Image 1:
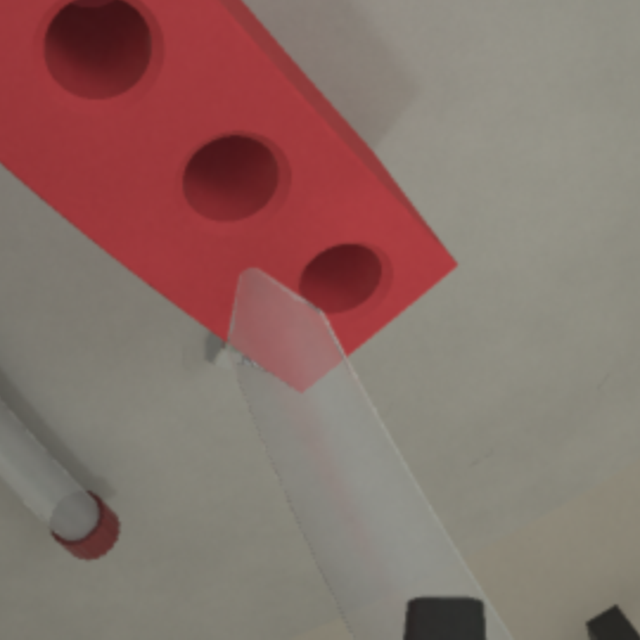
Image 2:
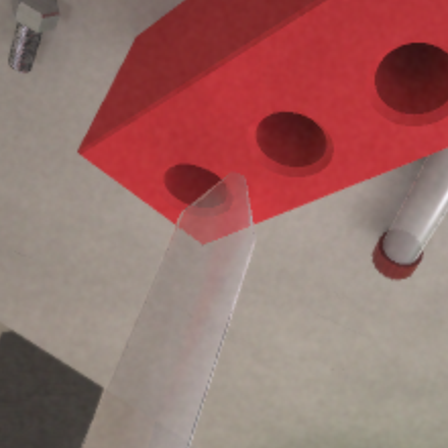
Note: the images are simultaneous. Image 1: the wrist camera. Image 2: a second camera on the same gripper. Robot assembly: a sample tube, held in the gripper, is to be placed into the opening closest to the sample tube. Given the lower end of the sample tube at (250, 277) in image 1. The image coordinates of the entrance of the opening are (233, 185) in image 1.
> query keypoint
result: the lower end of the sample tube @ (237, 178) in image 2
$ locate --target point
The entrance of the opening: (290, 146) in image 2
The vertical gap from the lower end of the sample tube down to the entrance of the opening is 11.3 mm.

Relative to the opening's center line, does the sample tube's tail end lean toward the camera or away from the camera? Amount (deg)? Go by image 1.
away, 5.4 deg
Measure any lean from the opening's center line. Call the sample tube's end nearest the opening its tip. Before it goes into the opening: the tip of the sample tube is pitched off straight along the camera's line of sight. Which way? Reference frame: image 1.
Toward the lens
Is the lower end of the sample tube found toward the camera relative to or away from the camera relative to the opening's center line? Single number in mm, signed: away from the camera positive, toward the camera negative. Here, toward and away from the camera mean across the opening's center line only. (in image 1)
9
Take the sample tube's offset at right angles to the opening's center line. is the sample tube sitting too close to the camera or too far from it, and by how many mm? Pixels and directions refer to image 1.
too far from the camera, 9 mm
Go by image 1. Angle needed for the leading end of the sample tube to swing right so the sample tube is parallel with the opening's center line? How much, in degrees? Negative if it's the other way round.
1.0
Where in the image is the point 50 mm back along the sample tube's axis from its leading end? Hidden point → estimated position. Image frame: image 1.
(391, 568)
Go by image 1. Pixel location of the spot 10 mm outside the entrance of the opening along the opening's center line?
(247, 221)
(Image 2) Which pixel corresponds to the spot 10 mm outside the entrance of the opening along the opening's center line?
(283, 180)
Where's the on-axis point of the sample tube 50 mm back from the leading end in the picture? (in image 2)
(146, 421)
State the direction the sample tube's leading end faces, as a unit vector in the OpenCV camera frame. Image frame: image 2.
[0.17, -0.85, 0.50]
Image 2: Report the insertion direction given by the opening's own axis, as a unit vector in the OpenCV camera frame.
[0.08, -0.84, 0.54]
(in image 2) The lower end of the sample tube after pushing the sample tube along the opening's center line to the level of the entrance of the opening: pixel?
(247, 140)
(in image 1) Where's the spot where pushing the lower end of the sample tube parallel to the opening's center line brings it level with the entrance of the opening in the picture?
(234, 234)
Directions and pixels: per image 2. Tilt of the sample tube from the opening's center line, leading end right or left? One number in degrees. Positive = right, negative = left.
4.4
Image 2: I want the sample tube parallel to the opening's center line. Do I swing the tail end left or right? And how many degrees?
right, 4.4 deg
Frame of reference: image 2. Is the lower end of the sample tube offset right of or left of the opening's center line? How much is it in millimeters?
left, 9 mm
